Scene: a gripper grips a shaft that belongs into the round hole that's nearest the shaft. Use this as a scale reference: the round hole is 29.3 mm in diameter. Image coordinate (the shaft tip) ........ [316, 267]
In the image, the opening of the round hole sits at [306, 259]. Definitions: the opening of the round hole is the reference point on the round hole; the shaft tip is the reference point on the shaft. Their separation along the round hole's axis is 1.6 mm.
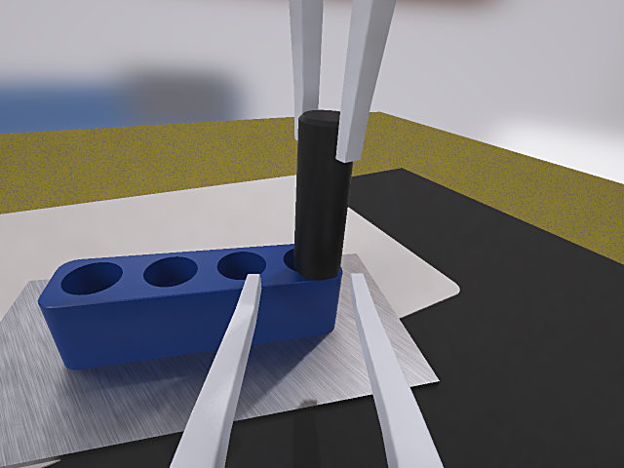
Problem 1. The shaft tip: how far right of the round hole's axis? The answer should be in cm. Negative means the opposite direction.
0.70

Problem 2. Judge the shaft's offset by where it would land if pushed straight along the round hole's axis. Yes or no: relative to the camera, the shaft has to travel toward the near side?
No

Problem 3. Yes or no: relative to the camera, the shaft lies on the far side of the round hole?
No

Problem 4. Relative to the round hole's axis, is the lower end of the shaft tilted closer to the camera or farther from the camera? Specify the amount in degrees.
1 degree farther

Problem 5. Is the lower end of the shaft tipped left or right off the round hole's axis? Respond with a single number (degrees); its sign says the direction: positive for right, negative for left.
1

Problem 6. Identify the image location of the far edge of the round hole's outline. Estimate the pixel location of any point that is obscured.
[307, 247]

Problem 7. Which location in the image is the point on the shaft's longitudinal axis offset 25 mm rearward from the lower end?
[319, 232]

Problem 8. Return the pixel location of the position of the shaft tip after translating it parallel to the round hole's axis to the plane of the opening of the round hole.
[316, 269]
